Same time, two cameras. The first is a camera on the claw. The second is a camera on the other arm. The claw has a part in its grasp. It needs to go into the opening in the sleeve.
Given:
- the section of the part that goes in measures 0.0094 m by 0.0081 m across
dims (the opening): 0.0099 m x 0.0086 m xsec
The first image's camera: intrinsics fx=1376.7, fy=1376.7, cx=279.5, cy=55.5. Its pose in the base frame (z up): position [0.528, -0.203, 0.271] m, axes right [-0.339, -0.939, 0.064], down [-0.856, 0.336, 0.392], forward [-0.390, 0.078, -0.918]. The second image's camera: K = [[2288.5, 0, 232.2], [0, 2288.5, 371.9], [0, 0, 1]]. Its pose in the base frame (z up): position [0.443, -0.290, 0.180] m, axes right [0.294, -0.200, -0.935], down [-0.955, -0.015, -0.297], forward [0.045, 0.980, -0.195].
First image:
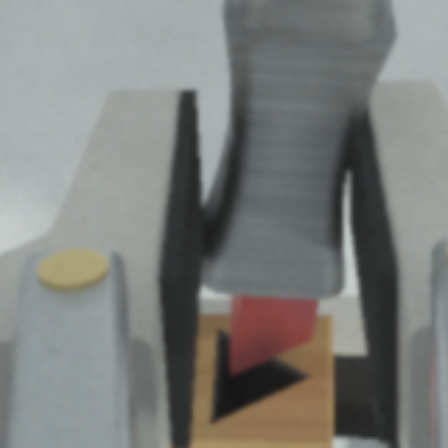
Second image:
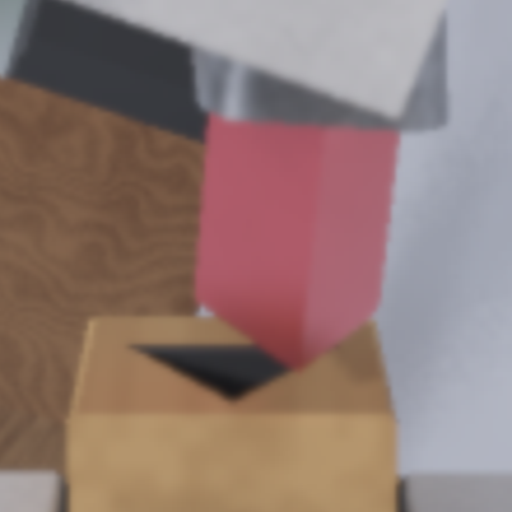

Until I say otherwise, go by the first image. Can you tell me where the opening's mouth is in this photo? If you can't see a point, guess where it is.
(246, 375)

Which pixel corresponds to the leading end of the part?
(257, 339)

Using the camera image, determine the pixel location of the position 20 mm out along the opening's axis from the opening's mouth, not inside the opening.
(239, 247)

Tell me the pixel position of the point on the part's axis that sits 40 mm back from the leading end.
(306, 20)

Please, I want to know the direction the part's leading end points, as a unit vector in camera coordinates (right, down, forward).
[-0.11, 0.78, 0.62]

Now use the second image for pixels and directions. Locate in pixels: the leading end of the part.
(290, 329)

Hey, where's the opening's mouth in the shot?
(232, 362)

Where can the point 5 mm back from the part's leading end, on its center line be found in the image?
(300, 235)

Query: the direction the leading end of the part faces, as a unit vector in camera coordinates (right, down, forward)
[-0.08, 0.90, 0.42]

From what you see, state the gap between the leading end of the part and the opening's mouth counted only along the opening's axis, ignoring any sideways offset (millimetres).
2.0 mm

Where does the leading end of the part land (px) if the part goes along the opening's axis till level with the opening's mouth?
(290, 368)

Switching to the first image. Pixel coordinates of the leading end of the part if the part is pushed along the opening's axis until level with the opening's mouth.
(258, 351)

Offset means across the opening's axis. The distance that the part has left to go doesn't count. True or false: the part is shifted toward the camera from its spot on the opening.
False

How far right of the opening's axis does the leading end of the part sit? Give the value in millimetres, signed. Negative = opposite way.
1.3

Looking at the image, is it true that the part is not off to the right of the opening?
No

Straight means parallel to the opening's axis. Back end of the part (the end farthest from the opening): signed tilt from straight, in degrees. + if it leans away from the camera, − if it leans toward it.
4°

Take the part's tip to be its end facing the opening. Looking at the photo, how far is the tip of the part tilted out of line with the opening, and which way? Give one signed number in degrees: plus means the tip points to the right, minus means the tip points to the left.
-7°

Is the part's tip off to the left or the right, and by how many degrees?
The left, 7°

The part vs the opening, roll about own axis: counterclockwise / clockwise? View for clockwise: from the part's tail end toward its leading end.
Counterclockwise

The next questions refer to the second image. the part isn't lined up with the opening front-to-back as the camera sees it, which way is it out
forward, toward the camera

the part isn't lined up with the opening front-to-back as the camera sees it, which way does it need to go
back, away from the camera
